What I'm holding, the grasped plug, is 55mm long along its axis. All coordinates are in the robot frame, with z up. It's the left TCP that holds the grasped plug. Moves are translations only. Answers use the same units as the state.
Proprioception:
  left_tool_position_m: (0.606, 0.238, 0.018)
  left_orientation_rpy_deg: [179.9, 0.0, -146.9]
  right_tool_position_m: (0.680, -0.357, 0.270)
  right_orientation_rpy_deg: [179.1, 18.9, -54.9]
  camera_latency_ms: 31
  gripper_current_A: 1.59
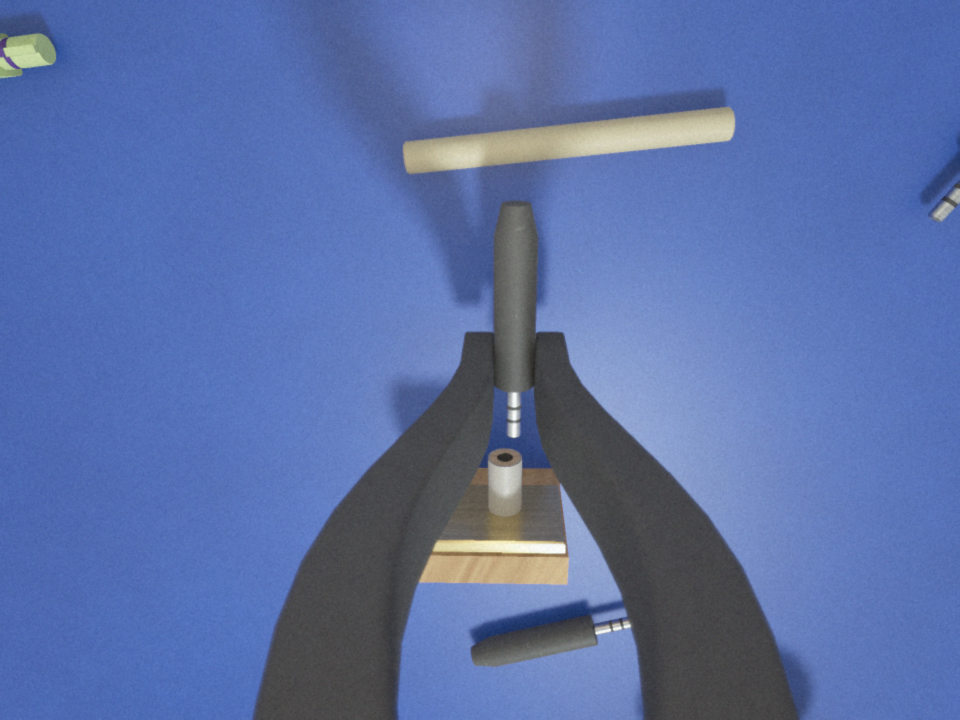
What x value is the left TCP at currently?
0.606
